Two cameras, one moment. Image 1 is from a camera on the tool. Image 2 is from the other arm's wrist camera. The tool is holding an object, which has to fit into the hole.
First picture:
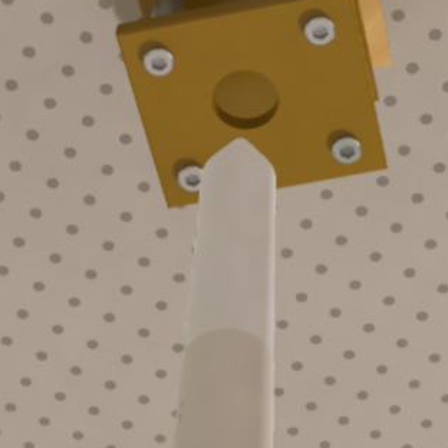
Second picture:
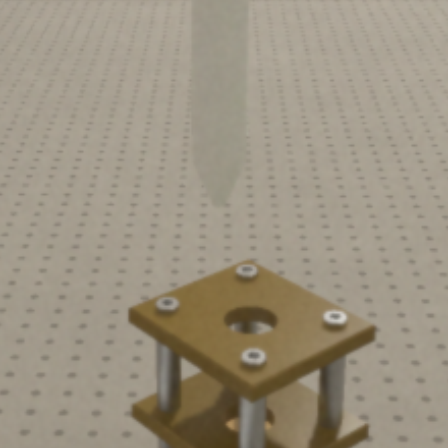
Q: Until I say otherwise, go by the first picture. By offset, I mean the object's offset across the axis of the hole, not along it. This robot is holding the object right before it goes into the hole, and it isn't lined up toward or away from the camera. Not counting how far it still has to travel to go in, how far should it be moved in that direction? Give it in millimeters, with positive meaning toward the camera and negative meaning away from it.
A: -7.0 mm
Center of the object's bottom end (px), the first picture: (240, 145)
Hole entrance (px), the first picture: (245, 100)
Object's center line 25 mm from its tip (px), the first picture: (234, 252)
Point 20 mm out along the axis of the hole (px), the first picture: (241, 168)
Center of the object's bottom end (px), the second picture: (219, 204)
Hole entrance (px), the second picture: (250, 319)
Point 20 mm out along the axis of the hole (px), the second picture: (252, 225)
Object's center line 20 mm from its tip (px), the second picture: (219, 98)
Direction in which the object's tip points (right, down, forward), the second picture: [0.01, 0.92, 0.40]
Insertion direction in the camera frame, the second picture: [0.02, 0.92, 0.40]
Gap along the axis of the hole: 25.8 mm
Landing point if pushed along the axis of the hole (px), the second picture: (218, 328)
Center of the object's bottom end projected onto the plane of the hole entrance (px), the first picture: (245, 59)

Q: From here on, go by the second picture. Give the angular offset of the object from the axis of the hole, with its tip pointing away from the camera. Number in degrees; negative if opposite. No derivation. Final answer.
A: 0.0

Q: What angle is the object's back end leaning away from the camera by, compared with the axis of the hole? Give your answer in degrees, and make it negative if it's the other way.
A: 0.0
